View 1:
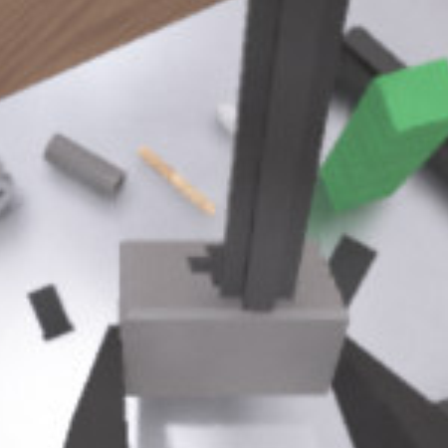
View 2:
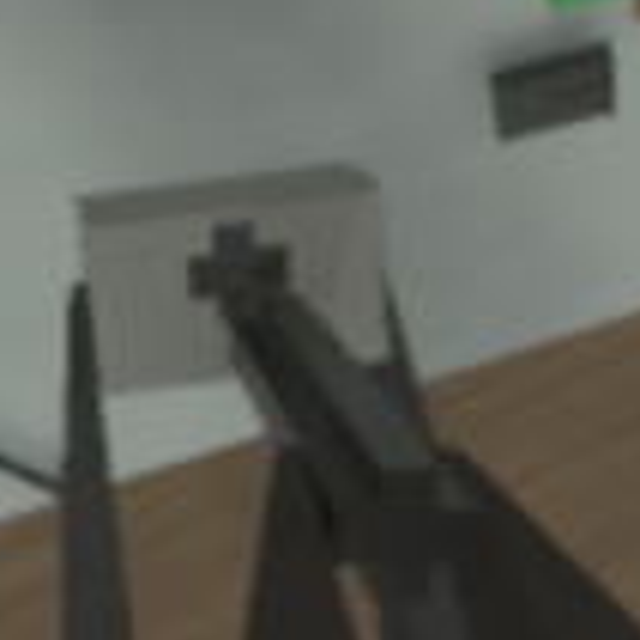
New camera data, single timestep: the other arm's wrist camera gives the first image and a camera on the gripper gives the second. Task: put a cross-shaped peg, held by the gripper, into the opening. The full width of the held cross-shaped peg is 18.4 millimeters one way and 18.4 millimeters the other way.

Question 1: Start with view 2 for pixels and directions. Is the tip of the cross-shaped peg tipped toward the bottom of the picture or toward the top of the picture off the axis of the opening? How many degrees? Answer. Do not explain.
0°
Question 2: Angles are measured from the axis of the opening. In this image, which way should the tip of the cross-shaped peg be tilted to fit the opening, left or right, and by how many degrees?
Left, 2 degrees
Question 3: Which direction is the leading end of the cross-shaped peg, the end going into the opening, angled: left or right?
right
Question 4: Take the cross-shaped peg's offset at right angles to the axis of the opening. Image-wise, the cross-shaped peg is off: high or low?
Low
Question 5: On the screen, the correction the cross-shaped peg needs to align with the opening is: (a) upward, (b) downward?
(a) upward
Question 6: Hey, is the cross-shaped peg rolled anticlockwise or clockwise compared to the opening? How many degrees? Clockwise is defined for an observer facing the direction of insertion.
clockwise, 7°
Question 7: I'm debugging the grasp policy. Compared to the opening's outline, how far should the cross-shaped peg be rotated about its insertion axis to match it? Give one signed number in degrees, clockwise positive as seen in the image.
-7°
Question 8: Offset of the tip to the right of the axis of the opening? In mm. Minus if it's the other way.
7.3
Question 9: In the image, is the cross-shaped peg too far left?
No
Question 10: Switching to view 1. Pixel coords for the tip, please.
(255, 289)
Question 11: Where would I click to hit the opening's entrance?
(224, 264)
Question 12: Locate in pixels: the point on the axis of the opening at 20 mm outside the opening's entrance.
(234, 199)
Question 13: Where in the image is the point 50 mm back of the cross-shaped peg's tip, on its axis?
(282, 101)
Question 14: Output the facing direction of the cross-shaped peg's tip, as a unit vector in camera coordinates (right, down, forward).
[0.03, 0.76, 0.65]
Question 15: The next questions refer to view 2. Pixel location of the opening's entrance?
(238, 272)
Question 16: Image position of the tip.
(276, 339)
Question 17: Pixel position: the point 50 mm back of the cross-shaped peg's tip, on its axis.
(327, 417)
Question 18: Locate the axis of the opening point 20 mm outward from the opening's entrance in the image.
(258, 295)
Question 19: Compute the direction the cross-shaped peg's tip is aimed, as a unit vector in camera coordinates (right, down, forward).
[-0.08, -0.33, 0.94]
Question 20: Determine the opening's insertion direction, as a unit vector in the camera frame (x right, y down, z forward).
[-0.11, -0.33, 0.94]
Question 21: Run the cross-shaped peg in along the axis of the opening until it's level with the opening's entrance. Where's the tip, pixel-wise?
(274, 337)
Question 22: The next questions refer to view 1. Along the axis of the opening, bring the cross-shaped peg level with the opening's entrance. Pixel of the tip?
(254, 294)
